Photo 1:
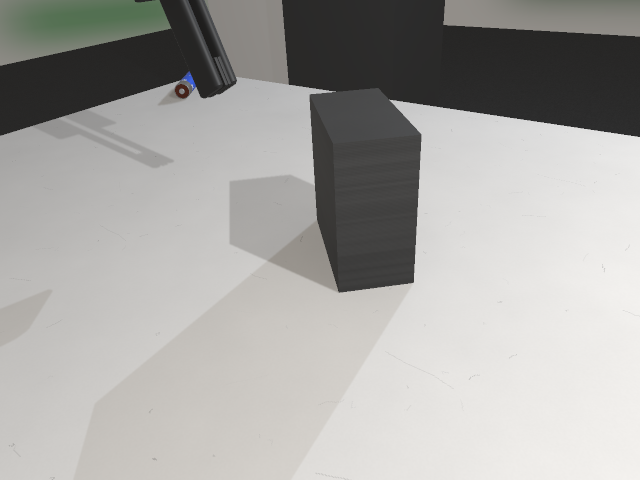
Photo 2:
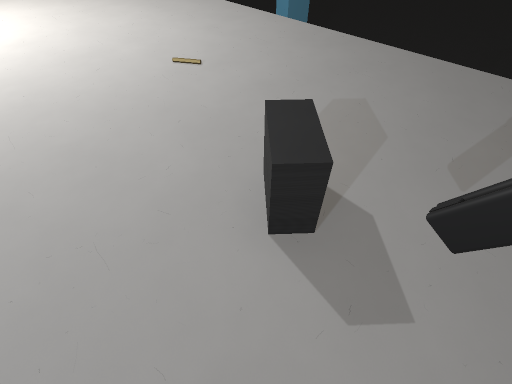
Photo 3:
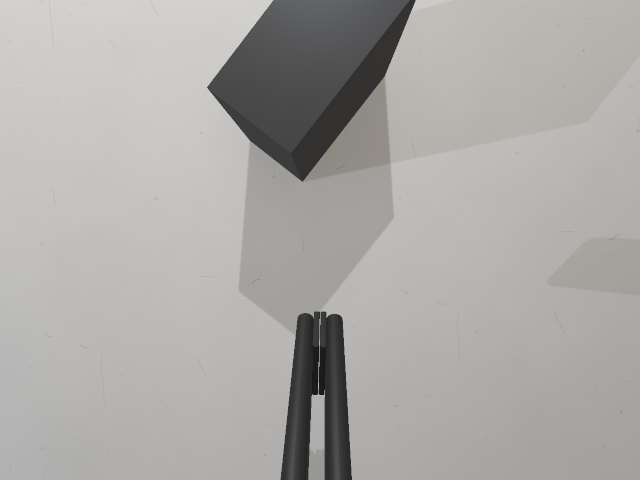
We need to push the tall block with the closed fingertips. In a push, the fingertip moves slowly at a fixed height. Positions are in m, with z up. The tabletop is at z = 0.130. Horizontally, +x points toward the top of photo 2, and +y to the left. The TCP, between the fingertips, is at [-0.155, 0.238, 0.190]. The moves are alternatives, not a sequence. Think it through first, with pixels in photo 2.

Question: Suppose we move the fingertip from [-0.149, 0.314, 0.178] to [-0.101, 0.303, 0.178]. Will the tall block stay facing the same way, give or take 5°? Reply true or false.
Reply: Center of mass: [290, 167]
Path: [273, 233] to [288, 166]
The line of the push goes through the center of mass.
That leaves almost no lever to turn it.
Answer: true

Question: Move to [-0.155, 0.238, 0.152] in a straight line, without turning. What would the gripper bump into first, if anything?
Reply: Path of the gripper's tip: [444, 228] to [409, 268]
Height above the table: 0.060 m to 0.022 m
Nothing is in the way.
Answer: Nothing
